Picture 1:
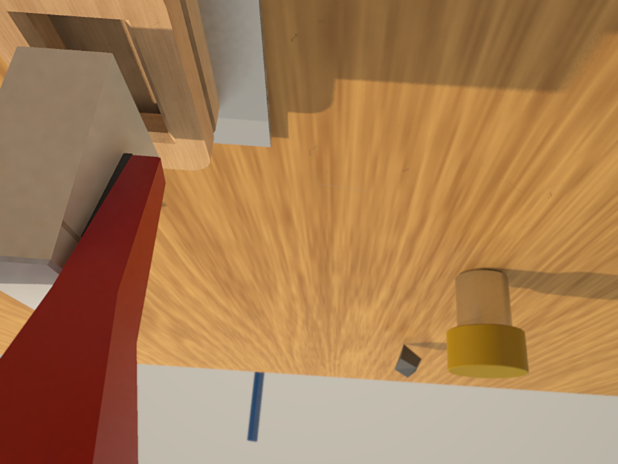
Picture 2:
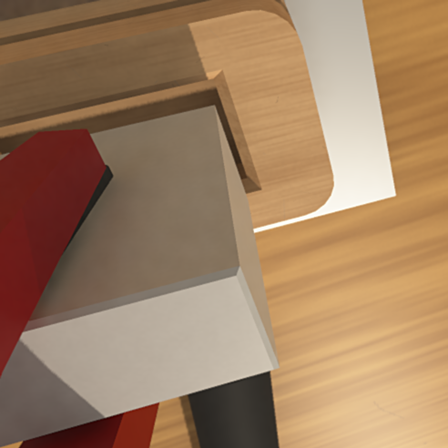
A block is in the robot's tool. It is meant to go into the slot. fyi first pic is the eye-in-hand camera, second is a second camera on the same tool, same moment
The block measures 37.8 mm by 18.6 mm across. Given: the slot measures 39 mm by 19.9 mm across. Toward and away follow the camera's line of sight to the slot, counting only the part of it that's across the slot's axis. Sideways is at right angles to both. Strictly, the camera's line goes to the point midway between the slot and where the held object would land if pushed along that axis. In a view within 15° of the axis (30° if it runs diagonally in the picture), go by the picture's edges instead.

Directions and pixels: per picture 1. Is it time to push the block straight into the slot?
Yes. It's lined up and straight, so slide it straight in.
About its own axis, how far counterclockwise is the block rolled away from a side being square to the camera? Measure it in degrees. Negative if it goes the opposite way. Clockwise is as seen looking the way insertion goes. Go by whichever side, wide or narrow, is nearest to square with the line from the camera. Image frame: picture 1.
28
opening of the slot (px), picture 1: [105, 88]
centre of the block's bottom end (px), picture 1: [99, 107]
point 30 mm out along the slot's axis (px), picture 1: [72, 203]
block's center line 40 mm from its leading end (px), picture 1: [51, 273]
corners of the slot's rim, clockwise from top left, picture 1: [22, 19], [121, 27], [167, 139], [93, 133]
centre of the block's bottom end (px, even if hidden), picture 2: [120, 180]
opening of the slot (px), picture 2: [120, 163]
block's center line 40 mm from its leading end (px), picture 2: [113, 341]
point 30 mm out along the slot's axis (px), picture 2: [117, 268]
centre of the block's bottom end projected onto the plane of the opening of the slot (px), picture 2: [120, 163]
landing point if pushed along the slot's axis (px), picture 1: [105, 88]
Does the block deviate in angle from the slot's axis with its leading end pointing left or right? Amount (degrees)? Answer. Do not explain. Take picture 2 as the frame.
0°
